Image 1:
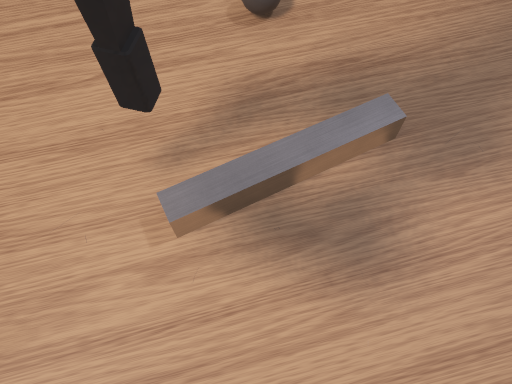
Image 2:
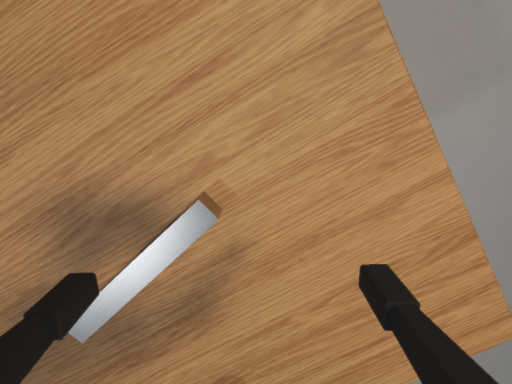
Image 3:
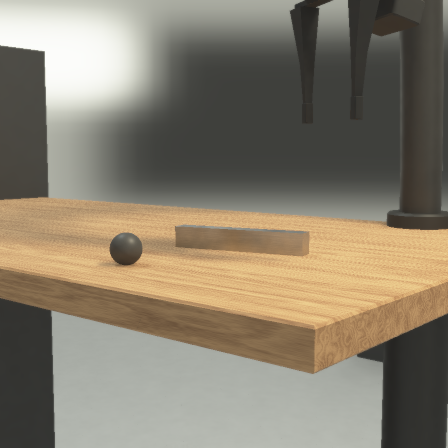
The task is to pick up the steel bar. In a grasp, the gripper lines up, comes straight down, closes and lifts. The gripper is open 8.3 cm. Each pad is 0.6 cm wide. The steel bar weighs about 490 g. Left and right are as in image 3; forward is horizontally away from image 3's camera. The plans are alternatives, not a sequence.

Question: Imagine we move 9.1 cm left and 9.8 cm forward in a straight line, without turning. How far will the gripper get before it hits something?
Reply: All the way

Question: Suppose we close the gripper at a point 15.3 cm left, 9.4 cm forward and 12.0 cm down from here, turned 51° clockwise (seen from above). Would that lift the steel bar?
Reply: No.
